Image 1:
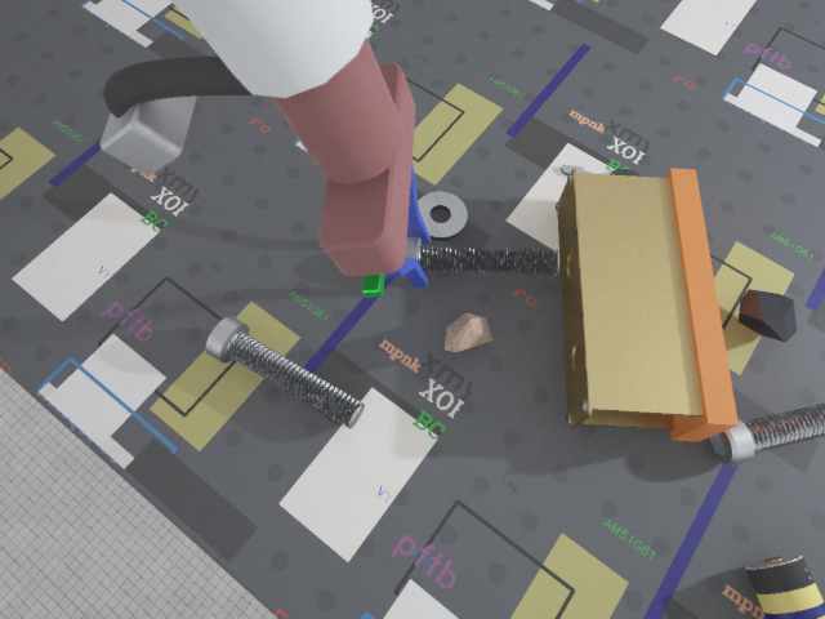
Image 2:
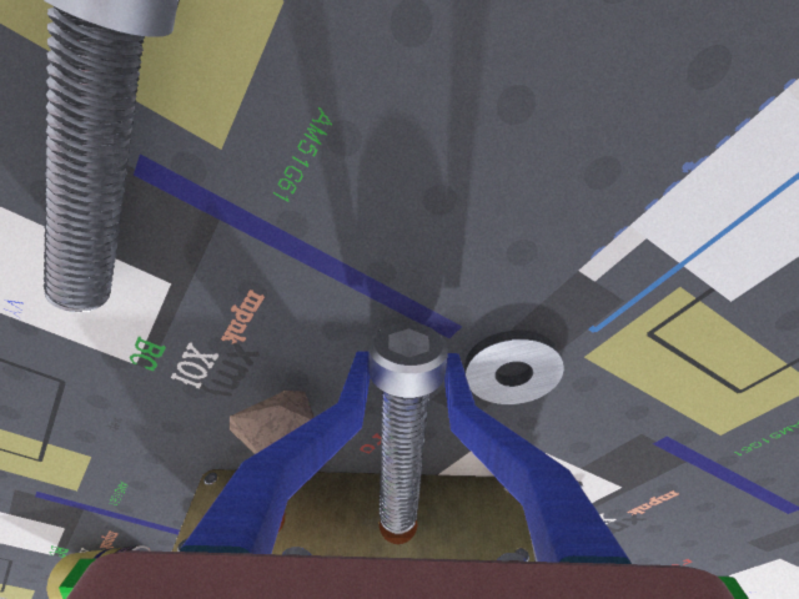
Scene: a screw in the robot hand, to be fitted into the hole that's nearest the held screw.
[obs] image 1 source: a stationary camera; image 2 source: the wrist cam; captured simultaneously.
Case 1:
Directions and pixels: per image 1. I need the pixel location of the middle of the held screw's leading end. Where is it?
(558, 262)
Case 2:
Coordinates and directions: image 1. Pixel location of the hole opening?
(570, 263)
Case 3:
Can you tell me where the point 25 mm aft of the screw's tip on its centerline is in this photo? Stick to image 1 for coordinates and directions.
(514, 261)
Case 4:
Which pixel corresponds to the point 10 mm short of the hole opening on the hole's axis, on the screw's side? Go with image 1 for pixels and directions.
(553, 262)
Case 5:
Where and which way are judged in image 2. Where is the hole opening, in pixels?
(398, 523)
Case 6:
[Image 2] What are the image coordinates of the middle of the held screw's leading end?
(398, 515)
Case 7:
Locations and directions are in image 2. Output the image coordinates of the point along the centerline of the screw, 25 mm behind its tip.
(400, 478)
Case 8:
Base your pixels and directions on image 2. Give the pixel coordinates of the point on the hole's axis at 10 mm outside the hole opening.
(398, 512)
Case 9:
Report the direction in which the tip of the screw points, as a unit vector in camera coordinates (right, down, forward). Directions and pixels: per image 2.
[-0.04, 0.85, 0.52]
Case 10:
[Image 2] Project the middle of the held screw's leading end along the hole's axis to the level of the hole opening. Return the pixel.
(398, 523)
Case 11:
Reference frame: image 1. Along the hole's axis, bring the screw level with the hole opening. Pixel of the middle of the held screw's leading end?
(570, 263)
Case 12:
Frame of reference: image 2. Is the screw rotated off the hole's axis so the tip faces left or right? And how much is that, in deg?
2 degrees left
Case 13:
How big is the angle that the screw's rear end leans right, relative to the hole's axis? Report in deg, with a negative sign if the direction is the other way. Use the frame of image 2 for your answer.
2
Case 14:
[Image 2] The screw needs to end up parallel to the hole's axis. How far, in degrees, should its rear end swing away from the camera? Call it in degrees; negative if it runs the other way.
-7
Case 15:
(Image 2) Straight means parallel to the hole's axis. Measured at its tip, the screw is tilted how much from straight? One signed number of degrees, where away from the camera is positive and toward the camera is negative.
-7°
